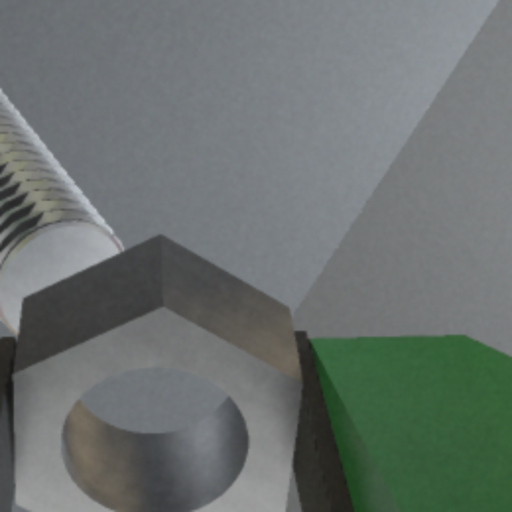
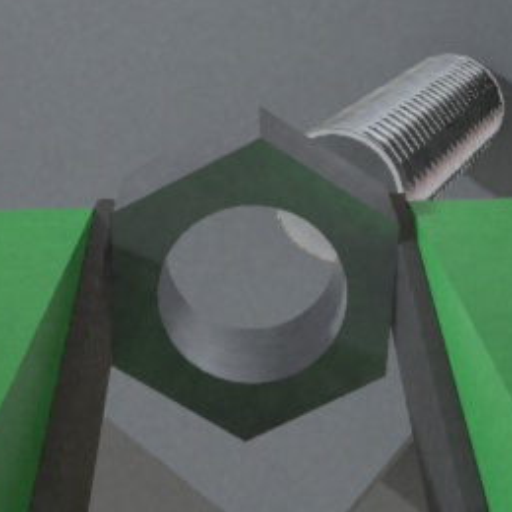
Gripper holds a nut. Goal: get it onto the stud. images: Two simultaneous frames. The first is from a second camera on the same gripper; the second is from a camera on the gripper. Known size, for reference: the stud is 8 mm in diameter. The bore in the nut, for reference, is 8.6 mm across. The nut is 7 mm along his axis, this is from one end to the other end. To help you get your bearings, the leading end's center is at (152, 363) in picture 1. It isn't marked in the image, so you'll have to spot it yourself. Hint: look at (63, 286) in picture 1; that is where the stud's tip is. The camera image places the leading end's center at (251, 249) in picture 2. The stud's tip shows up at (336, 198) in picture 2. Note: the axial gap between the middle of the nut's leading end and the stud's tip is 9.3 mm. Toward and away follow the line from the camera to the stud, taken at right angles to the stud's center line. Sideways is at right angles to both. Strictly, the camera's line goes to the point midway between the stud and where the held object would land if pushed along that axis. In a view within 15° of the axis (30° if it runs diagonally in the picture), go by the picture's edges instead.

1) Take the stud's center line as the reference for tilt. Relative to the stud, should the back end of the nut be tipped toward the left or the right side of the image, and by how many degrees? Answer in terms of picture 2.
Toward the left side, 22 degrees
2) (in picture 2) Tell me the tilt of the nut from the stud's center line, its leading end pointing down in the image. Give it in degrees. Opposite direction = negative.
-1
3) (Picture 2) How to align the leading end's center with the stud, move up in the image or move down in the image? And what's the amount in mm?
0.5 mm up
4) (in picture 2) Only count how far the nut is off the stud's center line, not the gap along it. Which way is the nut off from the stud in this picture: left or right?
left
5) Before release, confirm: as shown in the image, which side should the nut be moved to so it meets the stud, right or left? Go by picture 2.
Right
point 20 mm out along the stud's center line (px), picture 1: (215, 507)
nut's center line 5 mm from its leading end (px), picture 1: (154, 422)
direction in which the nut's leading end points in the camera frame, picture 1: [-0.01, -0.61, 0.79]
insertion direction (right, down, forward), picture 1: [-0.38, -0.58, 0.72]
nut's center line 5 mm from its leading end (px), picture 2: (252, 283)
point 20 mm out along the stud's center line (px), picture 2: (191, 311)
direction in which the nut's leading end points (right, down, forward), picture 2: [-0.01, -0.37, 0.93]
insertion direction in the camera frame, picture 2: [0.37, -0.33, 0.87]
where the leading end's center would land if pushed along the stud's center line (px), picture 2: (311, 203)
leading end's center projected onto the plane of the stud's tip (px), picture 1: (87, 274)
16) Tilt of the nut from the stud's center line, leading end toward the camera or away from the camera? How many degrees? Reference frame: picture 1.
12° away
